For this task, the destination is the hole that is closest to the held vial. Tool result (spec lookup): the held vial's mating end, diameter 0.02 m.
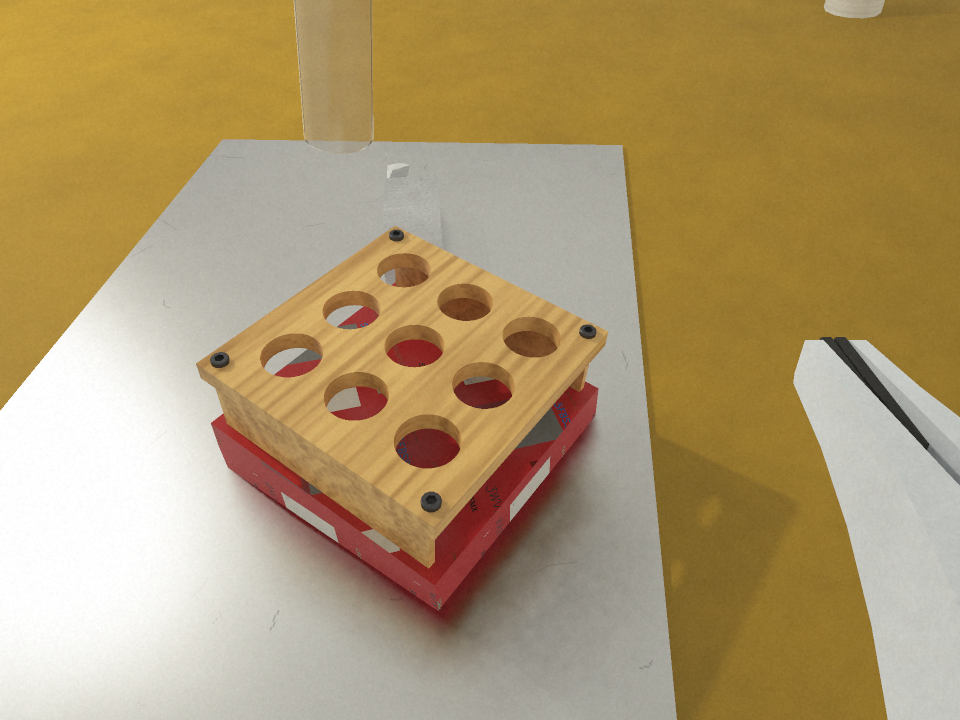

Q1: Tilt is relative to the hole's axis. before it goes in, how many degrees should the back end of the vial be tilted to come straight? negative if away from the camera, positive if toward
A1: +4.8°

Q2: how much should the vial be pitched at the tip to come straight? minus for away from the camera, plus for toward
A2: -4.8°

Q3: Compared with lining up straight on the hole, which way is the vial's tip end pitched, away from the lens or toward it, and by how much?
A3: Toward the lens, 4.8°

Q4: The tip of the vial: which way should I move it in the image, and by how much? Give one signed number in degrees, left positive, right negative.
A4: -3.0°

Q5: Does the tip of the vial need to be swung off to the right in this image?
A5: Yes.

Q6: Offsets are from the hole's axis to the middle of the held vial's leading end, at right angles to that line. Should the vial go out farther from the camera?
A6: No

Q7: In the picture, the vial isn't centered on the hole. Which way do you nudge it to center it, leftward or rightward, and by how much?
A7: Leftward, 1 mm

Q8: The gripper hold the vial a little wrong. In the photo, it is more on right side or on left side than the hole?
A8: Right side
